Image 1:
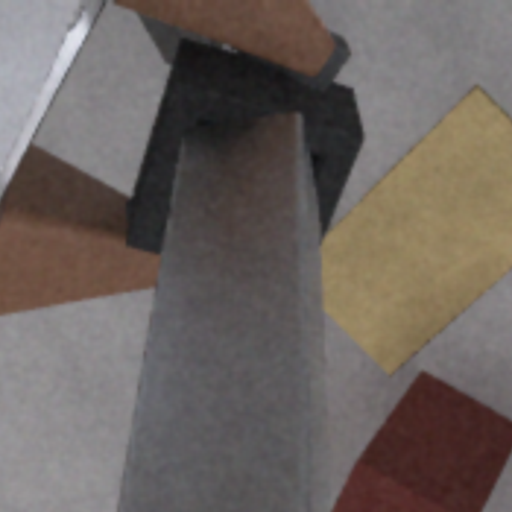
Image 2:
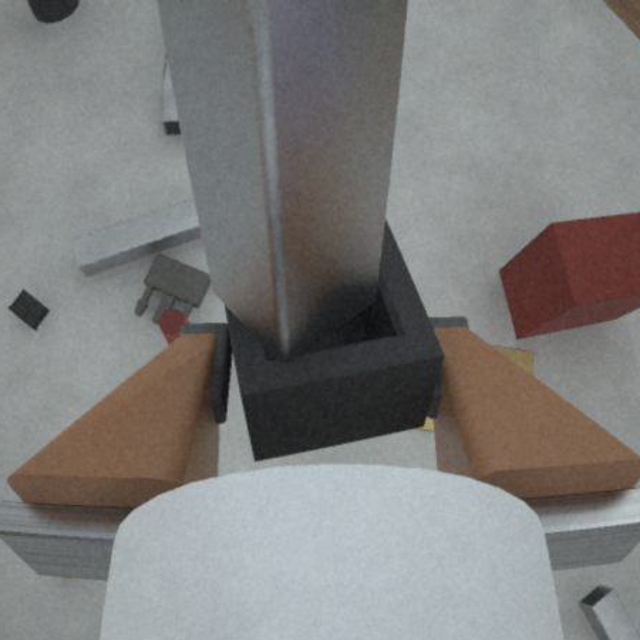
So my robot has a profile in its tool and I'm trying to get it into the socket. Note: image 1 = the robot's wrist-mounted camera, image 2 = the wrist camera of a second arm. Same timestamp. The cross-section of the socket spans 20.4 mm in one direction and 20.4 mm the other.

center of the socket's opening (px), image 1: (242, 192)
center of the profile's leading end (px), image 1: (252, 173)
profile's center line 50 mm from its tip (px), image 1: (243, 321)
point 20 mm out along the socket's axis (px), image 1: (243, 247)
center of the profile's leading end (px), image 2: (293, 292)
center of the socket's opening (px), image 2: (321, 294)
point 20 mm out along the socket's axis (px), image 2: (321, 204)
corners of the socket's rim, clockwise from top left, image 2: (251, 261), (363, 242), (397, 331), (272, 354)
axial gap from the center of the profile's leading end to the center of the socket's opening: 1 mm
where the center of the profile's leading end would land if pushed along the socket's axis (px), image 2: (293, 298)
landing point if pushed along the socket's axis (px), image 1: (252, 169)
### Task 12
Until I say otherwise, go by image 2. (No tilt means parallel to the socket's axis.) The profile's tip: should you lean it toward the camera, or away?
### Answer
toward
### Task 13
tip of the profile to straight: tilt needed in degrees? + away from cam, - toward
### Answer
-2°
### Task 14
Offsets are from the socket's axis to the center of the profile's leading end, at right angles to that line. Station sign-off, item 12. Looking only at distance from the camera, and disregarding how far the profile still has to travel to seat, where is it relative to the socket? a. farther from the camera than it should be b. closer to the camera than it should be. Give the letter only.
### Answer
b
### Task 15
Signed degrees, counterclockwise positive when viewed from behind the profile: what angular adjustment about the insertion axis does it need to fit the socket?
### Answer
-28
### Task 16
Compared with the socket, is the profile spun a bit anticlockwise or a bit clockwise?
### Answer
anticlockwise
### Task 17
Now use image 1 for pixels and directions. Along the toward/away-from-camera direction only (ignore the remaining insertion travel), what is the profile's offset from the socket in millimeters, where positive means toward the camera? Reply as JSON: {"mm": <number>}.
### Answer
{"mm": 4}
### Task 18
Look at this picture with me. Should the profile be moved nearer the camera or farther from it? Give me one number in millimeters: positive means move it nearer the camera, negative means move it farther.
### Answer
-4 mm
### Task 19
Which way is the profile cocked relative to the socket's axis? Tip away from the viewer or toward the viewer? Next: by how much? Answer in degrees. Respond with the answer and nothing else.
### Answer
away, 1°
